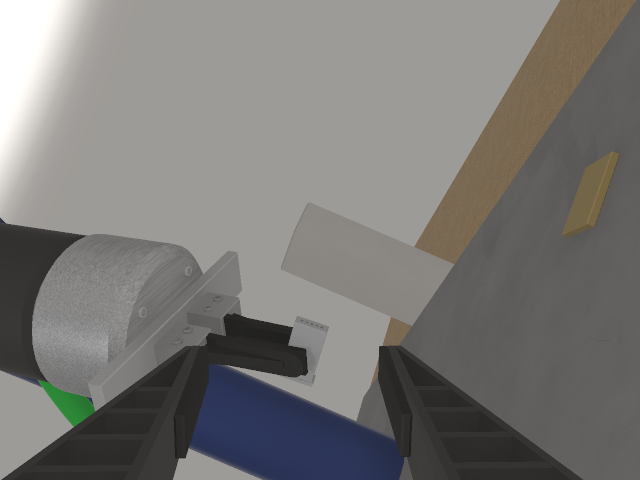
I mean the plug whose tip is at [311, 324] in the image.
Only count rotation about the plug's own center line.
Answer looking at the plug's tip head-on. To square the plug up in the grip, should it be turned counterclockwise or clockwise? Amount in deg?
clockwise, 8 degrees
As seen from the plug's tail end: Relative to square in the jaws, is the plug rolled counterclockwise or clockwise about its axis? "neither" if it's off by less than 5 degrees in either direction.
clockwise
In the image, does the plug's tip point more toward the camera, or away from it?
toward
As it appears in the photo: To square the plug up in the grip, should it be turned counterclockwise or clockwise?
clockwise
